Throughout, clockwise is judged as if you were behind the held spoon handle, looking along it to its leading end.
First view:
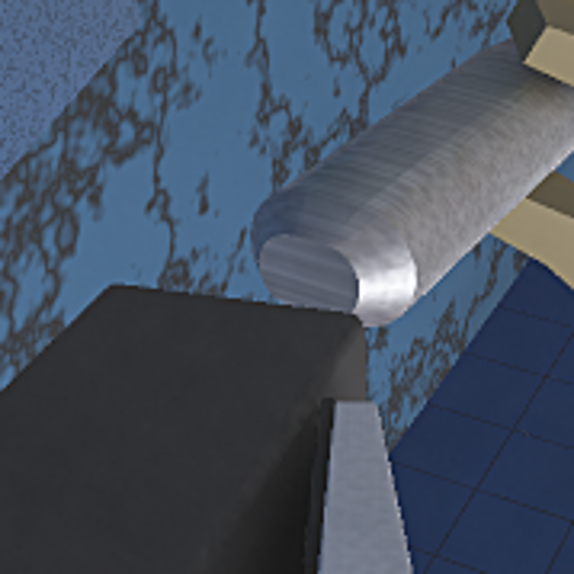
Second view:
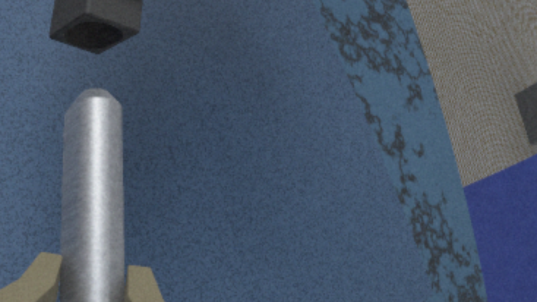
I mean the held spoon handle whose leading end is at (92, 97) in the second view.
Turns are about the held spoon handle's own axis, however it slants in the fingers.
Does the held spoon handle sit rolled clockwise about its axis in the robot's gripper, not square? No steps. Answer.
yes
